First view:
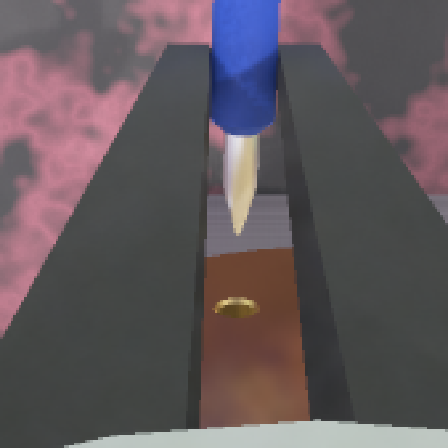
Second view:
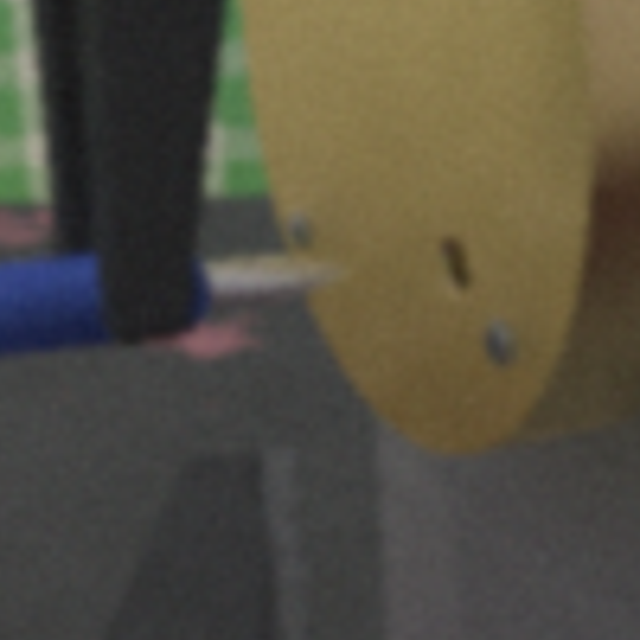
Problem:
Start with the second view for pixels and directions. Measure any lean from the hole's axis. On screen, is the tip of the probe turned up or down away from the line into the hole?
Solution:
down
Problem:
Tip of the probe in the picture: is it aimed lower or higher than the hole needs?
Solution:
lower
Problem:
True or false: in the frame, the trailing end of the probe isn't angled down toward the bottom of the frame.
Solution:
True
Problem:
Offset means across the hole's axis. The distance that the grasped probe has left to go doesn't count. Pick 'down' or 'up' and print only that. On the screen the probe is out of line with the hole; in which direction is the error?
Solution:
up
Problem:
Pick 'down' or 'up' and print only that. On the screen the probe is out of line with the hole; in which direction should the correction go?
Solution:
down
